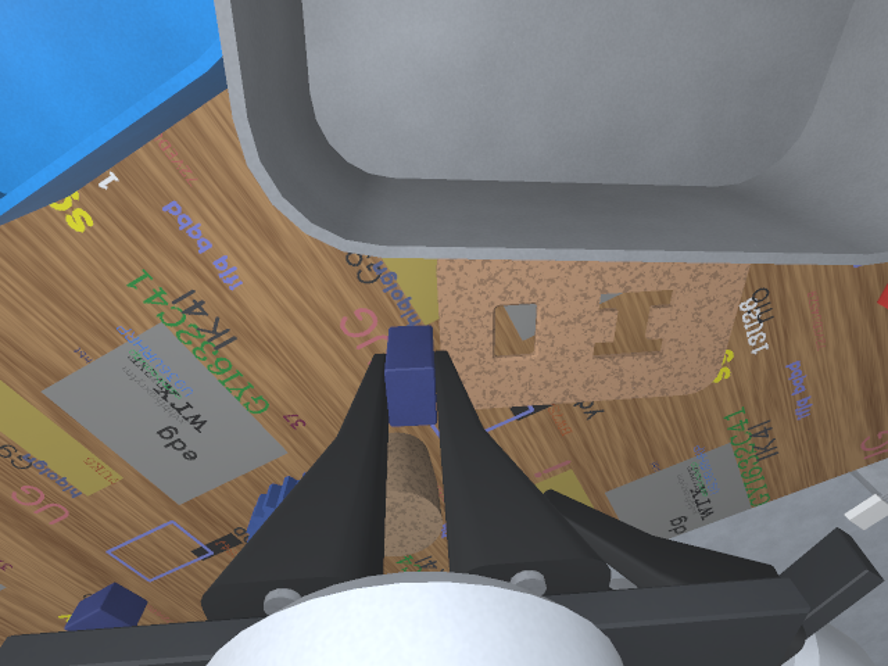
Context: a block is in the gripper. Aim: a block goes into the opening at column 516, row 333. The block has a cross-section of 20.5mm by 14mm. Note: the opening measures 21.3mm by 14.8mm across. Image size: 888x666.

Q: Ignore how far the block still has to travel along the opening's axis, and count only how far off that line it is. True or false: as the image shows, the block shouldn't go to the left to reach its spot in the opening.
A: True
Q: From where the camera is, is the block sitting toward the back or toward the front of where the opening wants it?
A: front
